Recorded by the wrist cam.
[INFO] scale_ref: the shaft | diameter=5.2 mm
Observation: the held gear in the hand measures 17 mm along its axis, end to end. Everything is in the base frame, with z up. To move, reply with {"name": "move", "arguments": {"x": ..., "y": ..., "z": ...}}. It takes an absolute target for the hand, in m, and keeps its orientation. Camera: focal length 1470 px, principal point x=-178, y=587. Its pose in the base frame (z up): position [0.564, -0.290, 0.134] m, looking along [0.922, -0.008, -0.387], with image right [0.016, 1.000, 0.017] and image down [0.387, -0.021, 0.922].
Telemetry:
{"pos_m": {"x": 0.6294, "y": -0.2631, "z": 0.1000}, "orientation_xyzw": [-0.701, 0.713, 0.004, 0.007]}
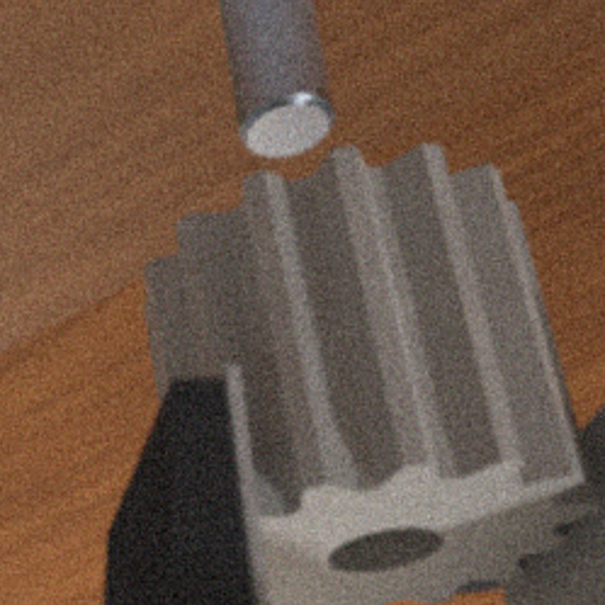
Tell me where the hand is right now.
{"x": 0.6294, "y": -0.2631, "z": 0.1000}
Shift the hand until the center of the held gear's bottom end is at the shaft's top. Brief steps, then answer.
Now at {"x": 0.6294, "y": -0.2631, "z": 0.1000}
Move by {"x": 0.0001, "y": -0.0006, "z": -0.0088}
x: 0.6294 + 0.0001 = 0.6295
y: -0.2631 - 0.0006 = -0.2637
z: 0.1000 - 0.0088 = 0.0912
Answer: {"name": "move", "arguments": {"x": 0.6295, "y": -0.2637, "z": 0.0912}}
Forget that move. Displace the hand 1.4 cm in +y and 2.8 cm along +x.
{"name": "move", "arguments": {"x": 0.6574, "y": -0.2491, "z": 0.1000}}
